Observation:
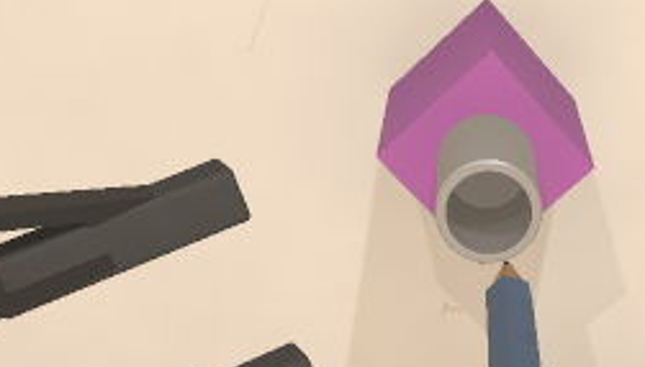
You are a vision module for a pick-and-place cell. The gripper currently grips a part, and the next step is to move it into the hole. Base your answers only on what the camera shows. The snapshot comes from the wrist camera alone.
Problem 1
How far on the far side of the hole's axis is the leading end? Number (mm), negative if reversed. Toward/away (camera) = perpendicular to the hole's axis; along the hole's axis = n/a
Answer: 4
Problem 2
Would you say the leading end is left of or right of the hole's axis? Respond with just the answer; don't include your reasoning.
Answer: right
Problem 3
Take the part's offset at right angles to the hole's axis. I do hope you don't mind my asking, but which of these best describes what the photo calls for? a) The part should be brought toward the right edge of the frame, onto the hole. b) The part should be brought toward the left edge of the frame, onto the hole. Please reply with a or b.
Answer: b
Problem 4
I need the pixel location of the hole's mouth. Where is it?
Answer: (488, 213)
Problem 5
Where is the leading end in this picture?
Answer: (506, 262)
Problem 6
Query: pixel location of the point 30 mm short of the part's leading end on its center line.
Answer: (512, 338)
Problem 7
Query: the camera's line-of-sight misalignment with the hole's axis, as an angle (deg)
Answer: 19.8 deg
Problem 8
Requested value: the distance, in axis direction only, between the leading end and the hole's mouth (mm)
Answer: 14 mm
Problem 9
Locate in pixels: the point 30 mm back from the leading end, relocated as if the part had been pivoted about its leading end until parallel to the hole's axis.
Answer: (512, 338)
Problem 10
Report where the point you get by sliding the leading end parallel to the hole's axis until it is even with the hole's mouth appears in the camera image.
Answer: (504, 233)
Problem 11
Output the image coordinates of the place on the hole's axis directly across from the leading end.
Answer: (490, 241)
